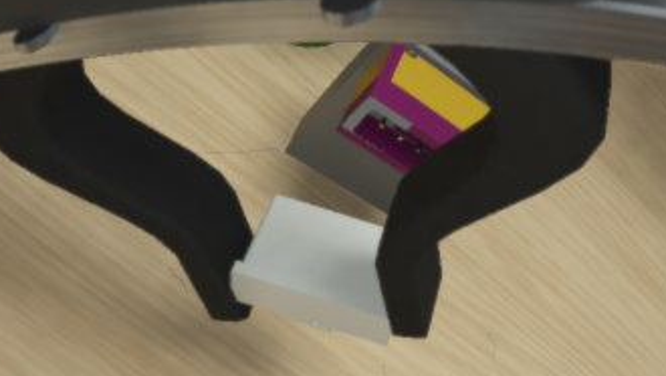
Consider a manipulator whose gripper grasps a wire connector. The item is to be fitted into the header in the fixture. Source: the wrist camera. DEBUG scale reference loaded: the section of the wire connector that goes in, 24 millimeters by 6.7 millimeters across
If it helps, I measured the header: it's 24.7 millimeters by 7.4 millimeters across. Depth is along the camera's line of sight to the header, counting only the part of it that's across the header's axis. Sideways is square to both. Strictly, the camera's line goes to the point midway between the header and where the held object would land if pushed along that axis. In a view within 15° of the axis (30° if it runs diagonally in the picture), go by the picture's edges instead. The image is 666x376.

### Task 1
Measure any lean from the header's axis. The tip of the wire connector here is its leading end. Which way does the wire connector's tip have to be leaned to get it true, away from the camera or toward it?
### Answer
Toward
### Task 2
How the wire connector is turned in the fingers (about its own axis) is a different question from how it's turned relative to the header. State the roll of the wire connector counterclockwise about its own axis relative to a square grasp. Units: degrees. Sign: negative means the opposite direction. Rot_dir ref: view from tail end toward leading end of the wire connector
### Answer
-20
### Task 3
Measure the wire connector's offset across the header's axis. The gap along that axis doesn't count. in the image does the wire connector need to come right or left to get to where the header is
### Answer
right
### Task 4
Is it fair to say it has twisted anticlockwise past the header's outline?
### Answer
Yes
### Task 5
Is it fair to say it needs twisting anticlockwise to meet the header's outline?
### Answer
No
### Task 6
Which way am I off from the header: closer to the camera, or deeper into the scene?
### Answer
Closer to the camera.
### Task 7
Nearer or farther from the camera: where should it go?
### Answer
farther
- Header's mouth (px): [416, 155]
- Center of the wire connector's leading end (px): [342, 227]
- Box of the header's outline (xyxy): [350, 108, 480, 199]
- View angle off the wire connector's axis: 51°
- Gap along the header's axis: 23 mm
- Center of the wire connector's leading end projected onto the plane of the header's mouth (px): [379, 133]
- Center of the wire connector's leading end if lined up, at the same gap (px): [384, 250]
